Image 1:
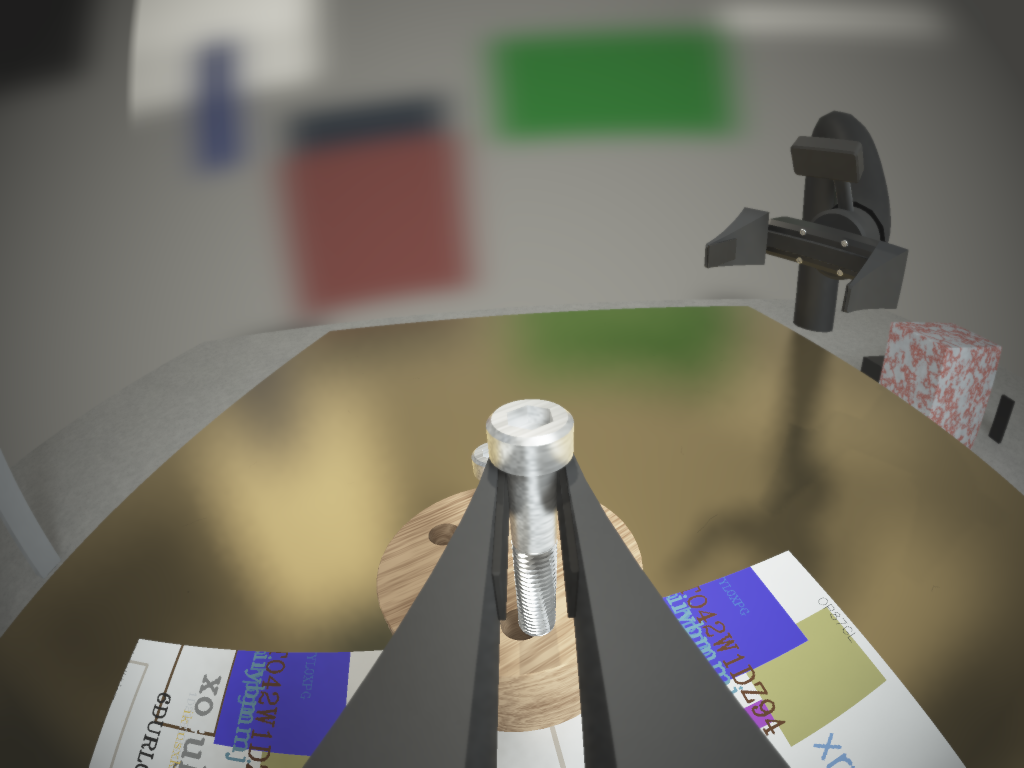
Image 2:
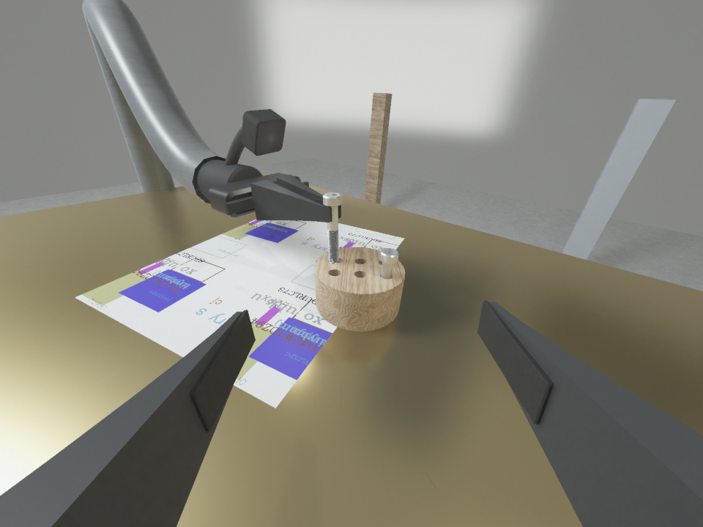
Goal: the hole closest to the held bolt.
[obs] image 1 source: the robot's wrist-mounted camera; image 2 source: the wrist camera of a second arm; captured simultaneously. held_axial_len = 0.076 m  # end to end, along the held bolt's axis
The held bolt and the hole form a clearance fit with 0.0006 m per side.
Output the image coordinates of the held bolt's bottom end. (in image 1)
(537, 622)

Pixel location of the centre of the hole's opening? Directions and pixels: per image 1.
(521, 623)

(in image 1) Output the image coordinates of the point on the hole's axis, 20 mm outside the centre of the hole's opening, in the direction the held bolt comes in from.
(516, 585)

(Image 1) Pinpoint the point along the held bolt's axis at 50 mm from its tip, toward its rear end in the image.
(533, 509)

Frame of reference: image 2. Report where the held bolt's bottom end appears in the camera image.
(333, 261)

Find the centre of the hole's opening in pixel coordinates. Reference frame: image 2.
(336, 260)

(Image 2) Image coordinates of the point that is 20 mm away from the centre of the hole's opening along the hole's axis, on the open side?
(336, 244)

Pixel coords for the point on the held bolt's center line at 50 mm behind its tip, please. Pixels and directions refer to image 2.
(332, 219)

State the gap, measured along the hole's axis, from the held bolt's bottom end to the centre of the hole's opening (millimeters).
0.4 mm

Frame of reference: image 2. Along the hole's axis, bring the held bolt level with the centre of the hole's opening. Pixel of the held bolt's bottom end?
(333, 261)

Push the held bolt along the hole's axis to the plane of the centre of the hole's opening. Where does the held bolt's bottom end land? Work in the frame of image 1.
(537, 623)

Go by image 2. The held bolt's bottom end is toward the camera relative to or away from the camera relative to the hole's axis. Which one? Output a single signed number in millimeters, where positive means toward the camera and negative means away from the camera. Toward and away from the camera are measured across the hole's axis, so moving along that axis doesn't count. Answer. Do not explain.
3.9

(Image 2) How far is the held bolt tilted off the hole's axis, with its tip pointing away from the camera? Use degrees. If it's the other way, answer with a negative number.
0
